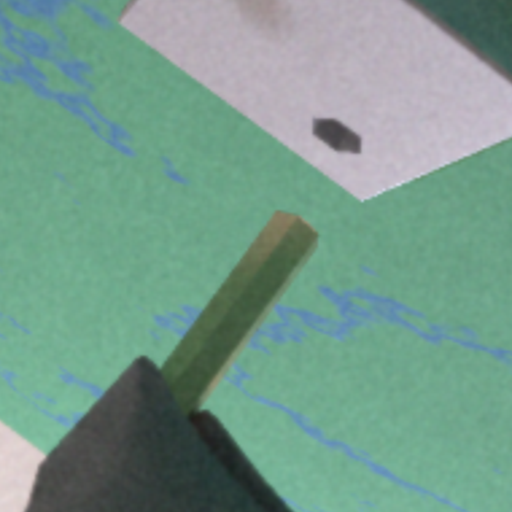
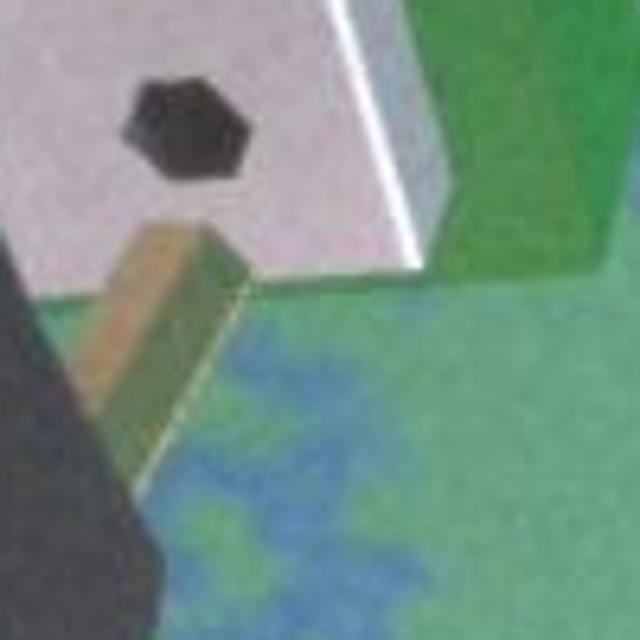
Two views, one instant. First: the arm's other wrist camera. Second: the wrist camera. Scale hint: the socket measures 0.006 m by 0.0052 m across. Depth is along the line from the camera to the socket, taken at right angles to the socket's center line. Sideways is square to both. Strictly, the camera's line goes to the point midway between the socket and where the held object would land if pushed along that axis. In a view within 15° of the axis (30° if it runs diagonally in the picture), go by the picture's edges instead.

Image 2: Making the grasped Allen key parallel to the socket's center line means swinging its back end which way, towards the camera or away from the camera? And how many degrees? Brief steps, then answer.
If it were straight, the grasped Allen key would be seen about 35° from end-on
It's seen about 40° from end-on
Its back end leans 40 - 35 = 5° away from the camera, so its tip points towards the camera
Answer: 5° towards

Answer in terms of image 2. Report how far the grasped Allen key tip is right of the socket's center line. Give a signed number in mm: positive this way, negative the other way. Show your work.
Tip at [192, 264], socket at [185, 130]
Gap along the axis ≈ 9.1 mm
Pushed straight in, it lands at [239, 161]
Its miss has a component of 61.7 px right
Scale that way ≈ 24.13 px/mm
Offset = 61.7 / 24.13 = 2.6 mm
Answer: 2.6

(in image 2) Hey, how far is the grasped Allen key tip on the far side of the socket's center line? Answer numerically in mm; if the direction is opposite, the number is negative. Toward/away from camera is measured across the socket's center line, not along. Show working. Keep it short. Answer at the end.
Image 2: tip at [192, 264], socket at [185, 130]
Image 1: tip at [298, 226], socket at [336, 135]
Let g be the gap along the axis, d the offset away from image 2's camera, and s the offset to the right in image 2
s ≈ 2.6 mm
In image 2 it looks 5.2 mm out along the axis: 0.55 g + 0.84 d - 0.01 s = 5.2
In image 1 it looks 9.1 mm out along the axis: 0.89 g + 0.28 d + 0.36 s = 9.1
Solving: g = 9.1 mm, d = 0.3 mm
Answer: 0.3
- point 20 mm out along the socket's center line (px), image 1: [235, 305]
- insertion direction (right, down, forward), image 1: [0.52, -0.84, 0.17]
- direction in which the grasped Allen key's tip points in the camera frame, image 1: [0.59, -0.79, 0.16]
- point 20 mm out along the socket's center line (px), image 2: [65, 373]
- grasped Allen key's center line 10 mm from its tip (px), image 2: [114, 400]
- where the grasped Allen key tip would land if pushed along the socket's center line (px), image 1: [343, 151]

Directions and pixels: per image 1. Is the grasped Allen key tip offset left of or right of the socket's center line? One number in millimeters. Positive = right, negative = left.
1.4

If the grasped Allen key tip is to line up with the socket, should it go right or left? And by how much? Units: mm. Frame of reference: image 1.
1.4 mm left
